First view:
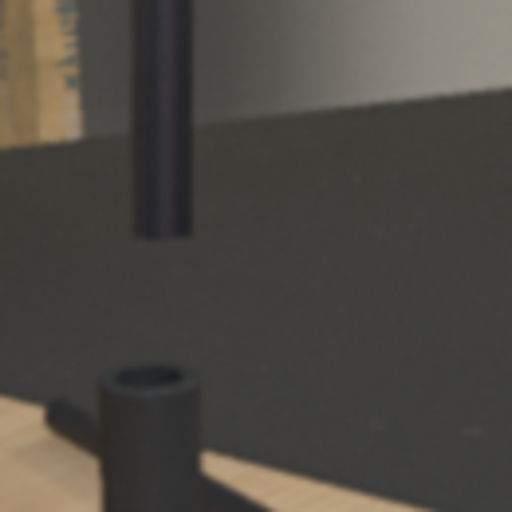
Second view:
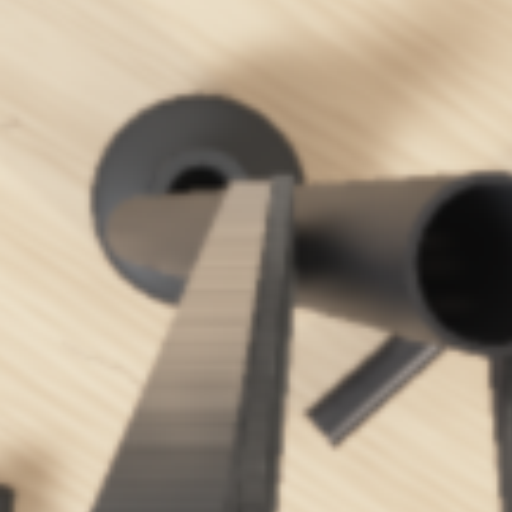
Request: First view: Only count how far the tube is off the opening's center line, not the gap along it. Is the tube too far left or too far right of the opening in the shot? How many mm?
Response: Right, 2.9 mm

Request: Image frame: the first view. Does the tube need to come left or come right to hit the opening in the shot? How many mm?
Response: Left, 2.9 mm

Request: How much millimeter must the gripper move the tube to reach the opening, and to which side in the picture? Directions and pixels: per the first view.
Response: 2.9 mm to the left

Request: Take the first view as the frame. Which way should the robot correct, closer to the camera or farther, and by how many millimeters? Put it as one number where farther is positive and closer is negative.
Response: +10.2 mm

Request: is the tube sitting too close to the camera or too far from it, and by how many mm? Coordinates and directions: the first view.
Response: too close to the camera, 10.2 mm

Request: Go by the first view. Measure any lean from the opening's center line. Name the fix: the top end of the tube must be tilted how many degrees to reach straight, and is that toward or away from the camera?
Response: 9 degrees toward the camera

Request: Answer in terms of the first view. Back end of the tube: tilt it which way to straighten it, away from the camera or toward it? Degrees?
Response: Toward the camera, 9°

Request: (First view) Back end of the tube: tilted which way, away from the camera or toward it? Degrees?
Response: Away from the camera, 9°
